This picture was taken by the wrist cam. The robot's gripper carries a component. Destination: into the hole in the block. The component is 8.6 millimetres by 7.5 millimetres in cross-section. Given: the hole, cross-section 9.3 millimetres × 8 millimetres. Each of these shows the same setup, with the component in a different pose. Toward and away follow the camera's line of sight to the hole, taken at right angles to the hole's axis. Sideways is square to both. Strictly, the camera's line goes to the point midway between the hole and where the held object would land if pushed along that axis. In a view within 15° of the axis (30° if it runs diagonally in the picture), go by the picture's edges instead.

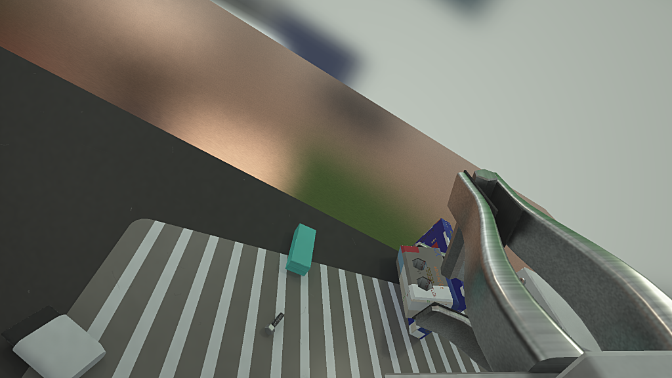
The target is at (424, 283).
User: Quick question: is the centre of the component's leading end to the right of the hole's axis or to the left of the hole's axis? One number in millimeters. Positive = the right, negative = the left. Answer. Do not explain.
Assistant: 8
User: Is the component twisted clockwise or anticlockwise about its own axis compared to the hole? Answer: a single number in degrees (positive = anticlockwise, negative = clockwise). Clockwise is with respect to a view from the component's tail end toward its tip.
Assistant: -11
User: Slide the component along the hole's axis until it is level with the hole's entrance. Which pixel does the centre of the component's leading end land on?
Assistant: (442, 287)

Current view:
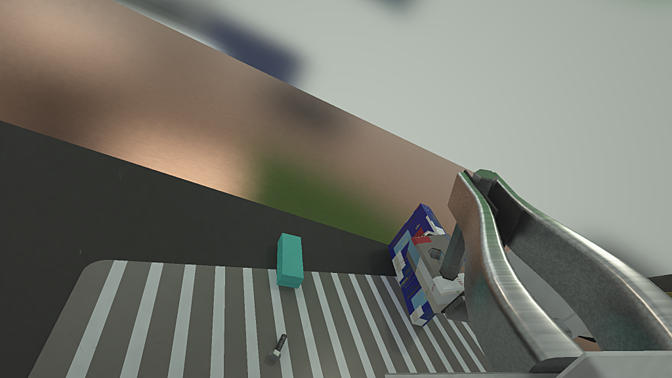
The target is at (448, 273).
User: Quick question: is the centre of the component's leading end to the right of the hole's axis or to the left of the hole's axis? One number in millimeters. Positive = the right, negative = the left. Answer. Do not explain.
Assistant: 0
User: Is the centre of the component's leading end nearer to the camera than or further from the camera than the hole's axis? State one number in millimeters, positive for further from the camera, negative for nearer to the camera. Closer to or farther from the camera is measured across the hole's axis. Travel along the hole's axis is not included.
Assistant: 0
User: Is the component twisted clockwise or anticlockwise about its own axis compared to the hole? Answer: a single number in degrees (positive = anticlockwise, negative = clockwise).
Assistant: 0
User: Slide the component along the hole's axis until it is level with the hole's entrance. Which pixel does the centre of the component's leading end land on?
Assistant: (448, 273)

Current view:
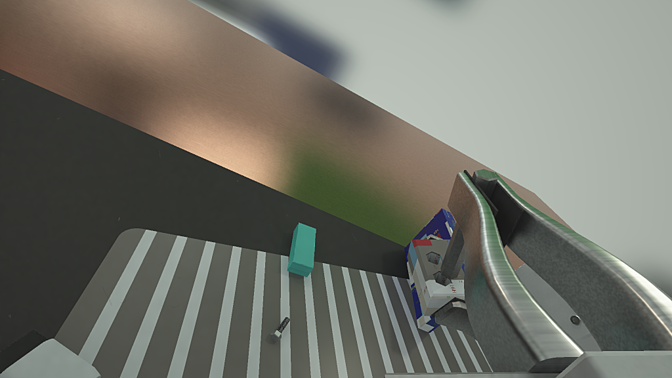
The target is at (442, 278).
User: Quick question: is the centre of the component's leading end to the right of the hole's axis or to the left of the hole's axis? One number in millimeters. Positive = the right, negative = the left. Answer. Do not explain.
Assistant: 2
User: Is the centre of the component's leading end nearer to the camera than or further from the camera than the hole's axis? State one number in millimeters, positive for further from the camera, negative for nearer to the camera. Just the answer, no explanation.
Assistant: 3
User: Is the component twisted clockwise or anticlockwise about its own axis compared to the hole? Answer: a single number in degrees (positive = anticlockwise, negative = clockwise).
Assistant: -12
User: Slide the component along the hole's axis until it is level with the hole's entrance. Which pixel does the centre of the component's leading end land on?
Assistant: (447, 275)

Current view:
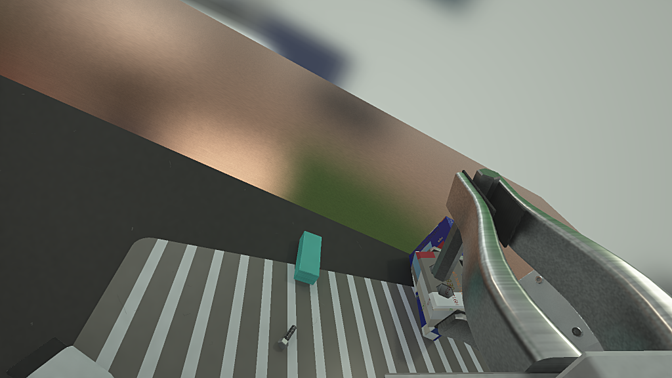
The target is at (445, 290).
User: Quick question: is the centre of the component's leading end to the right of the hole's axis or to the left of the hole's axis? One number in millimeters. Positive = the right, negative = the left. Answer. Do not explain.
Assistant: -5
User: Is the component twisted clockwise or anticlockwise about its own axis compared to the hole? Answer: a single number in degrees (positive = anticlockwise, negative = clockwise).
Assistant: -1
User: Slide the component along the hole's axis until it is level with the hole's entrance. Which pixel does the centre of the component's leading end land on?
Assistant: (435, 289)

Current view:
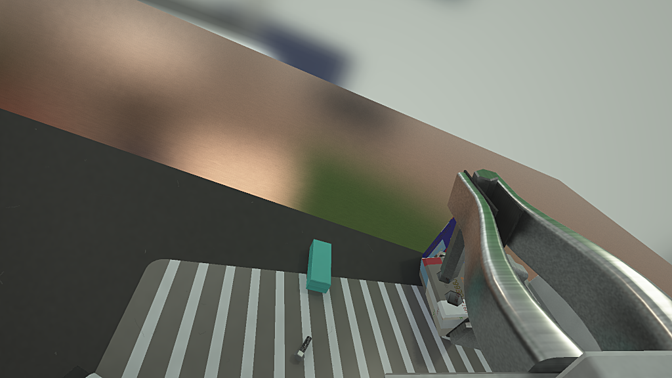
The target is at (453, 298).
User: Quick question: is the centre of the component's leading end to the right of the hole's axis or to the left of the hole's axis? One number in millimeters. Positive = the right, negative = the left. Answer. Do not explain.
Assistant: -5
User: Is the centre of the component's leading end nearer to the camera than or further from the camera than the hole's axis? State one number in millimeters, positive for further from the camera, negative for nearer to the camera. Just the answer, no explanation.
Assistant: 5
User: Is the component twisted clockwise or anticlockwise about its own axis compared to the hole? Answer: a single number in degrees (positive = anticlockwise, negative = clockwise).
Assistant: -6
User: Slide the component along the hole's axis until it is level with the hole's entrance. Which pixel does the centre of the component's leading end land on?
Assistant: (445, 286)

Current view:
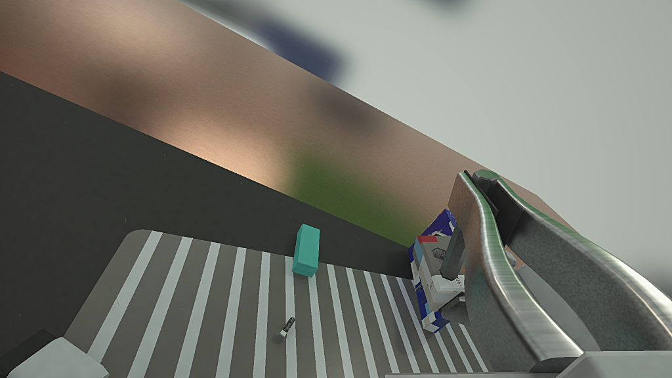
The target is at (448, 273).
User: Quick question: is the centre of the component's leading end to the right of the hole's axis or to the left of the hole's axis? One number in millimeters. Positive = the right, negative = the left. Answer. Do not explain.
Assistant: 0
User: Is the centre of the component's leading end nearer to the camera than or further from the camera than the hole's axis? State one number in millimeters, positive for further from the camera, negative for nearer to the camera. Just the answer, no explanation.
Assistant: 0
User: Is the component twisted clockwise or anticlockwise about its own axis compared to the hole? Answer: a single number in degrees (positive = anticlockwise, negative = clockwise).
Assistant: 0
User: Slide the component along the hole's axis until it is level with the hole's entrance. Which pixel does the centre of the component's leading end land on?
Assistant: (448, 273)

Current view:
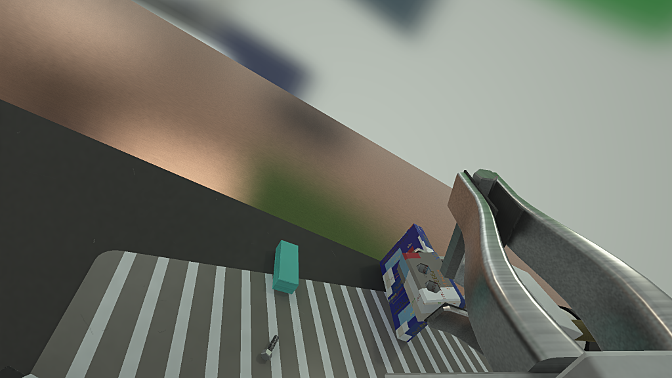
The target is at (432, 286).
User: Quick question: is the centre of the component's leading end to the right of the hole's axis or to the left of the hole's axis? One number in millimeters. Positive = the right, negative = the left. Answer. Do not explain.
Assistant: 4
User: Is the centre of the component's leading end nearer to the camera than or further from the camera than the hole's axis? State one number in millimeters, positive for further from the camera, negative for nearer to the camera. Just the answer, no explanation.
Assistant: -7
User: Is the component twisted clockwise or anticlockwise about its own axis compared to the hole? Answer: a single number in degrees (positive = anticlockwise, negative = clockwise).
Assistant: 6
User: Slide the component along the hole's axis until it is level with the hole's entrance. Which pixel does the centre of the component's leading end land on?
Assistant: (436, 299)
